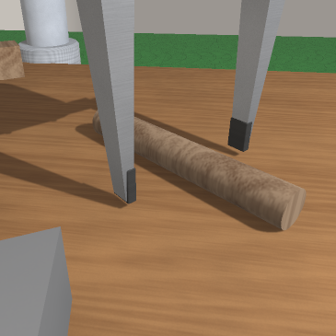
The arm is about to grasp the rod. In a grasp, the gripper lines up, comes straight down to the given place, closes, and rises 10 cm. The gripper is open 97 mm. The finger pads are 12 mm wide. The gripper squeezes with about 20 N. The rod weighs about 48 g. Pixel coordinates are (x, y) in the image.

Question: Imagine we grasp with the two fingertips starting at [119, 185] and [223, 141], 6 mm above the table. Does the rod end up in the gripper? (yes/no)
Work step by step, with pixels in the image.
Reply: Way in: clear.
The fingers overlap it by 18 mm from their tips.
Width at the pads: 24 mm
Once gripped, the pads press on it head-on.
Weight: about 48 g
Center of mass: [178, 155], 2 mm horizontally from the middle of where it's gripped
The pads can hold that.
Answer: yes
